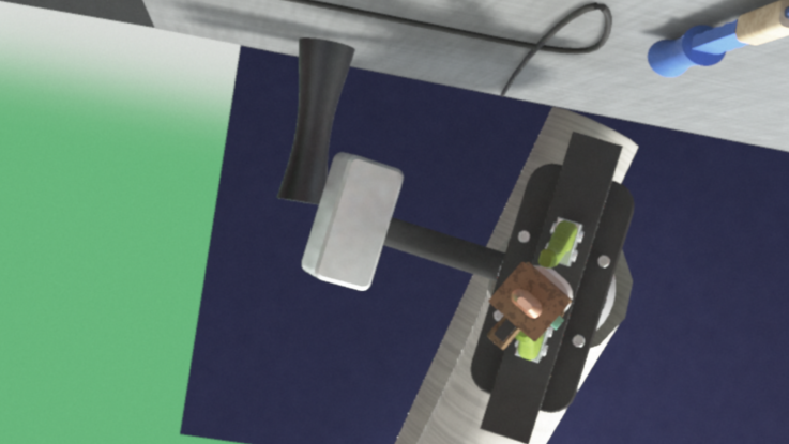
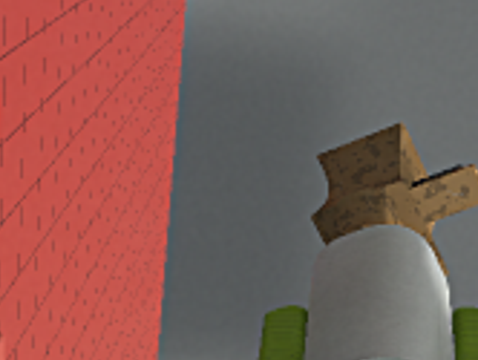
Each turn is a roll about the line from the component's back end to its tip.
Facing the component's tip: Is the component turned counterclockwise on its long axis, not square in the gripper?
no
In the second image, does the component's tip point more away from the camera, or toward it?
away
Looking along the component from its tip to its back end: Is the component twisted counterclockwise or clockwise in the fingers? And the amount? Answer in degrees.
clockwise, 24 deg
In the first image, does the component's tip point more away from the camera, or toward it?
toward
